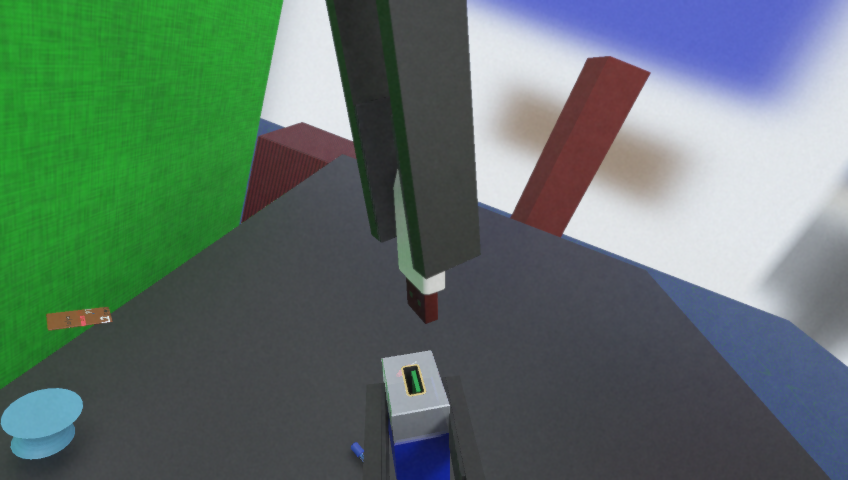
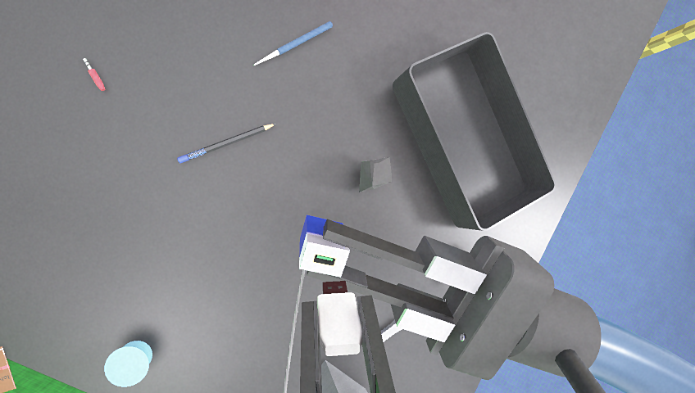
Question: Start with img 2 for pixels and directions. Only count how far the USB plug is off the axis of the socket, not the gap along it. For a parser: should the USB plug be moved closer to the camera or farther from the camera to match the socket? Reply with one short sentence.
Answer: It should be moved farther from the camera.
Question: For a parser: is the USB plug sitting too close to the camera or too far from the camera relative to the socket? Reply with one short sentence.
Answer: It is too close to the camera.
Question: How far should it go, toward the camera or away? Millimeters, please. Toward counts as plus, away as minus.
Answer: -2.5 mm
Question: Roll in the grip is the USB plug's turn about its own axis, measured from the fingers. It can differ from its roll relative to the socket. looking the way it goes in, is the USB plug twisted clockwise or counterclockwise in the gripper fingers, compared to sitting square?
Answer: clockwise
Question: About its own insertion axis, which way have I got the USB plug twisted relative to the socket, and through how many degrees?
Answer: Counterclockwise, through 16.5 degrees.
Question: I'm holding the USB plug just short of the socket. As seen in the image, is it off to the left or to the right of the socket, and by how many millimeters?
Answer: To the right, 3.5 mm
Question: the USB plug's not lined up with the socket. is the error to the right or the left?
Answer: to the right
